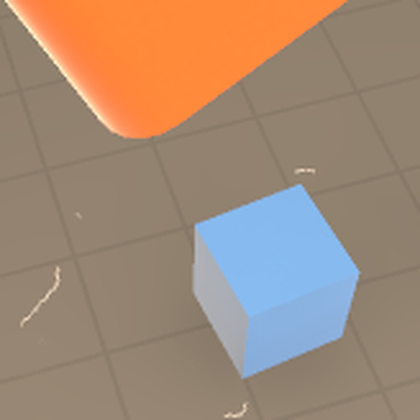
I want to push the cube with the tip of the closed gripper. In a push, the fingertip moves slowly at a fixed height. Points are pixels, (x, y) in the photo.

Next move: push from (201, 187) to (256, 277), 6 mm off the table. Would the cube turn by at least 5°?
No.
